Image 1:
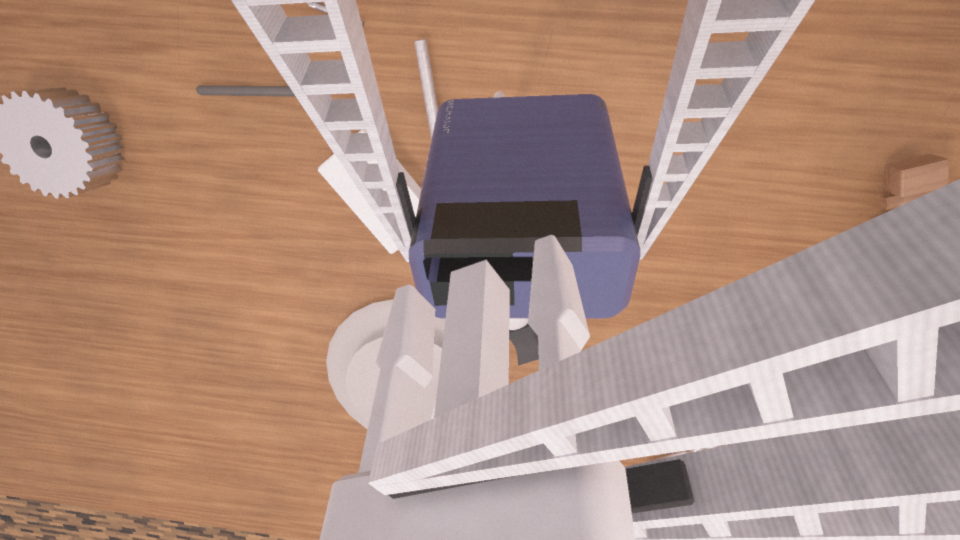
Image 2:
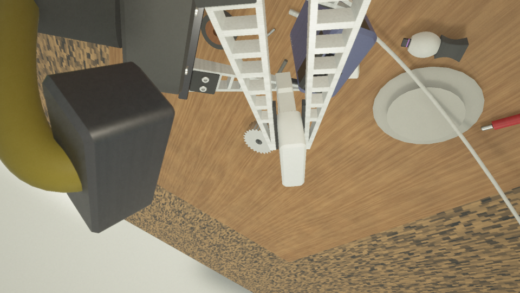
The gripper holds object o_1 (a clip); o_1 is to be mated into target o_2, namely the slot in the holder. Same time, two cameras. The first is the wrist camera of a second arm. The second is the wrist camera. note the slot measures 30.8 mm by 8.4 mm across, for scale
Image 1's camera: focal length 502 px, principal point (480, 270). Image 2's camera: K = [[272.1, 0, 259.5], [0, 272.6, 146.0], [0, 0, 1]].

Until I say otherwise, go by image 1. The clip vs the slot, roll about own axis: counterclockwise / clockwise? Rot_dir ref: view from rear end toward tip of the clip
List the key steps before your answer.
Across its tip, its midline runs from (408, 302) to (563, 251)
Matched to the slot, that would run from (393, 279) to (570, 277)
So it's rolled about 25° counterclockwise
So: counterclockwise

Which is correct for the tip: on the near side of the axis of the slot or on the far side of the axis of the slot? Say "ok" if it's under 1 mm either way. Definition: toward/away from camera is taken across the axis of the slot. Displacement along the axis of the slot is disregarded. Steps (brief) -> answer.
Image 1: tip at (480, 278), slot at (490, 269)
Image 2: tip at (283, 92), slot at (320, 74)
Let g be the gap along the axis, d the offset away from image 1's camera, and s the offset to the right in image 1
s ≈ -1.7 mm
In image 1 it looks 1.4 mm out along the axis: 0.74 g + 0.68 d + 0.01 s = 1.4
In image 2 it looks -20.8 mm across the axis (right is positive): 0.7 d + 0.71 s = -20.8
Solving: g = 27.6 mm, d = -28.0 mm
So: near side

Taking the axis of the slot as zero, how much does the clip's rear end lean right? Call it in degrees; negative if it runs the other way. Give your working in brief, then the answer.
Tip at (480, 278)
30 mm back along its center line: (468, 479)
If it were straight, that would be at (468, 478)
The difference has a component of 0.3 px right
At about 8.91 px/mm, that's 0.3 / 8.91 = 0.0 mm
Its rear end leans asin(0.0 / 30) = 0° that way
So: 0

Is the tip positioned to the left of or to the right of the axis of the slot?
left

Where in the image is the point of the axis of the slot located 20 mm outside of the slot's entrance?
(487, 341)

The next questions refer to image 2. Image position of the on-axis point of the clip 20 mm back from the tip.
(287, 120)

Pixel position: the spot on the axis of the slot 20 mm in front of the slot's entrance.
(325, 96)

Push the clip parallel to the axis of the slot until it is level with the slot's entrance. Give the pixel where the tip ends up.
(279, 61)

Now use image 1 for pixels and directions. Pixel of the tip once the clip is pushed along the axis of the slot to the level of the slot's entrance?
(488, 169)
